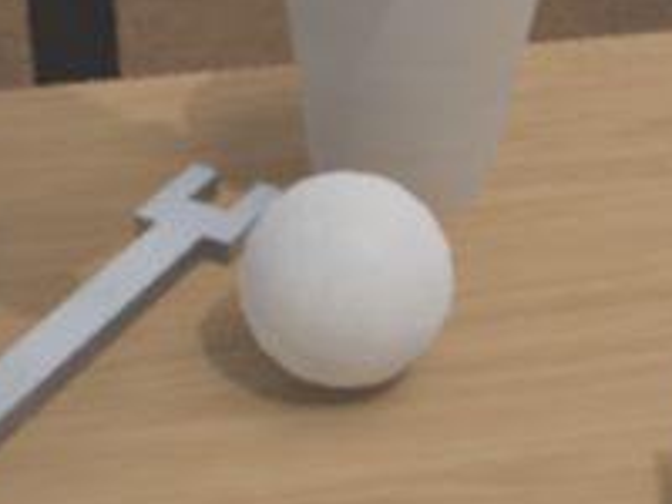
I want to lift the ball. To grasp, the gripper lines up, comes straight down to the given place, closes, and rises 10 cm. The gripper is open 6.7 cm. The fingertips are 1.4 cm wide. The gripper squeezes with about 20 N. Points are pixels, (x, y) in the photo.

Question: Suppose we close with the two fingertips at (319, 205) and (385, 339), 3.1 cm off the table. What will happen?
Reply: It's held firmly, and lifts cleanly.
